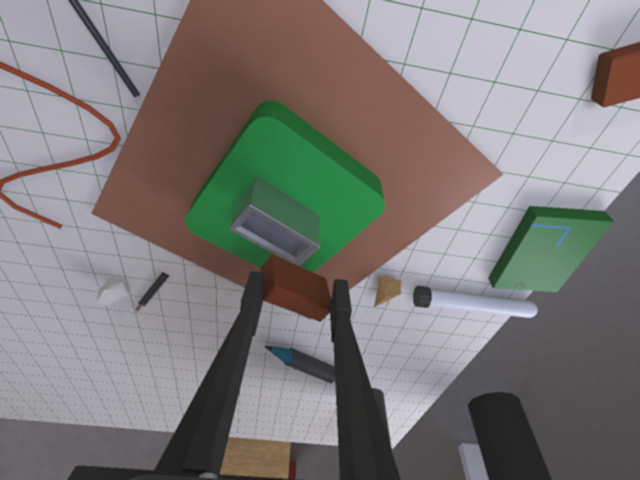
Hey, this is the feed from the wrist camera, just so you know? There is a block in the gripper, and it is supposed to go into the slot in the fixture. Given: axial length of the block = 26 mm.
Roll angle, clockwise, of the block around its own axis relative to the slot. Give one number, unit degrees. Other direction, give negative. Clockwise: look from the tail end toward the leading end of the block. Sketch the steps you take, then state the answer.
Across its leading end, its midline runs from (267, 260) to (318, 282)
Matched to the slot, that would run from (267, 260) to (318, 283)
So it's rolled about 1° counterclockwise
Final answer: -1

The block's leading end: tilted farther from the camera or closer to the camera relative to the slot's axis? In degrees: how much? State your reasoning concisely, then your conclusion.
Leading end at (293, 272)
20 mm back along its center line: (298, 297)
If it were straight, that would be at (291, 299)
The difference has a component of 2.2 px closer to the camera
At about 1.18 px/mm, that's 2.2 / 1.18 = 1.9 mm
Its tail end leans asin(1.9 / 20) = 5° that way, so its leading end points farther from the camera
Final answer: 5° farther

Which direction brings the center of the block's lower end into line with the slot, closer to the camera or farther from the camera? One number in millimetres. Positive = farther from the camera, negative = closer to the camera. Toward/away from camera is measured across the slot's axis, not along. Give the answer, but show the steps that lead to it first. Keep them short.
Leading end at (293, 272), slot at (275, 238)
Gap along the axis ≈ 10.6 mm
Pushed straight in, it lands at (295, 259)
Its miss has a component of 18.1 px farther from the camera
Scale that way ≈ 1.23 px/mm
Offset = 18.1 / 1.23 = 14.7 mm
Final answer: -14.7

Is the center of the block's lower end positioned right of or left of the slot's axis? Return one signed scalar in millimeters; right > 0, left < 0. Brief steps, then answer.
Leading end at (293, 272), slot at (275, 238)
Gap along the axis ≈ 10.6 mm
Pushed straight in, it lands at (295, 259)
Its miss has a component of 22.3 px right
Scale that way ≈ 1.71 px/mm
Offset = 22.3 / 1.71 = 13.0 mm
Final answer: 13.0

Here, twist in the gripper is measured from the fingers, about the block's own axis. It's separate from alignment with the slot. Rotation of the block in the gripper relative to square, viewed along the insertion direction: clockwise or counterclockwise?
Clockwise

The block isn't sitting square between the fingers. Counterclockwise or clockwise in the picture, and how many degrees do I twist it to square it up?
Counterclockwise, 31°

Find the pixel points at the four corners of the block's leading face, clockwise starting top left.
(272, 254), (323, 277), (313, 288), (262, 266)

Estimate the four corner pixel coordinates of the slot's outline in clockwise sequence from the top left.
(252, 214), (309, 248), (296, 260), (239, 228)

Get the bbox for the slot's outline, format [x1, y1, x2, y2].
[239, 214, 309, 260]

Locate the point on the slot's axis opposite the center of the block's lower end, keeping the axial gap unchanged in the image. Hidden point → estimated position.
(273, 251)

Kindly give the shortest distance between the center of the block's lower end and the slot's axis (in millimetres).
19.6
